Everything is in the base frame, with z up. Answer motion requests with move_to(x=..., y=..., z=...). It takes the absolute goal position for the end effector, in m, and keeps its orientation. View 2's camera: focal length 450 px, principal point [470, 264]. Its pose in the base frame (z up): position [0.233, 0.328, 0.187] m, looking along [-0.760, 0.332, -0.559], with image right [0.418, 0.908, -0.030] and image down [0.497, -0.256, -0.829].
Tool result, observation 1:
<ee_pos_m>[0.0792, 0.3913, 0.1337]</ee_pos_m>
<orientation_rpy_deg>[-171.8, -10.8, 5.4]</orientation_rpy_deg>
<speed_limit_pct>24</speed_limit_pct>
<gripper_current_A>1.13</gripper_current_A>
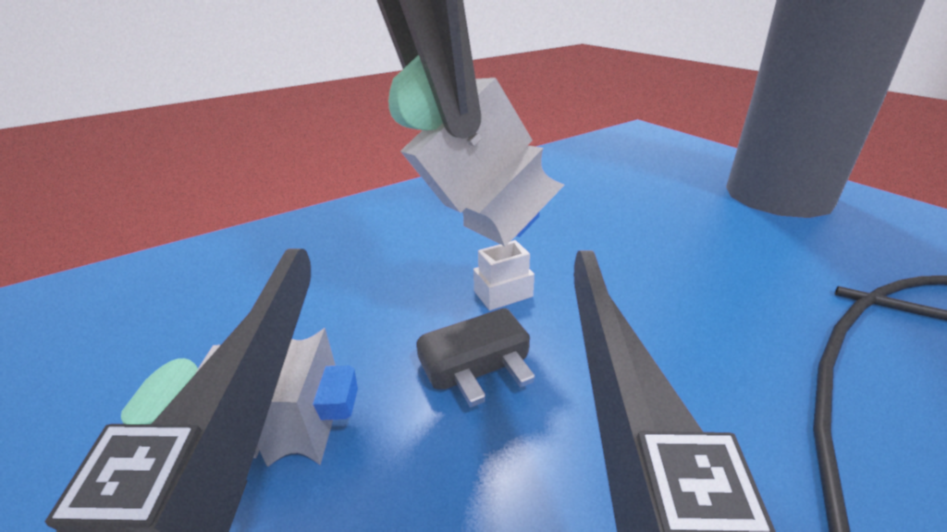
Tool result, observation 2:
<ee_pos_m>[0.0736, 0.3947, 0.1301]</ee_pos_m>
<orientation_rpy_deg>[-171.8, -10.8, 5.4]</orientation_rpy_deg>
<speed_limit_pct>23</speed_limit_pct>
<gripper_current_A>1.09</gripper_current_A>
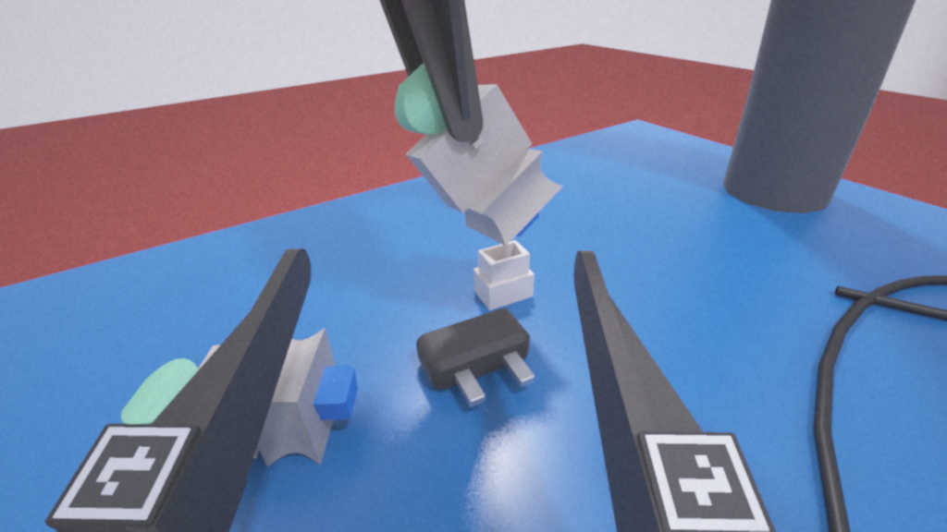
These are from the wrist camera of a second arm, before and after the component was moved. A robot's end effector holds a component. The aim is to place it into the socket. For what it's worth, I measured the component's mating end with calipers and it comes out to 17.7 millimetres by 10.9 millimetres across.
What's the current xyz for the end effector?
[0.0736, 0.3947, 0.1301]
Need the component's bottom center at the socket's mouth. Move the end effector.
move_to(x=0.0596, y=0.3925, z=0.1081)
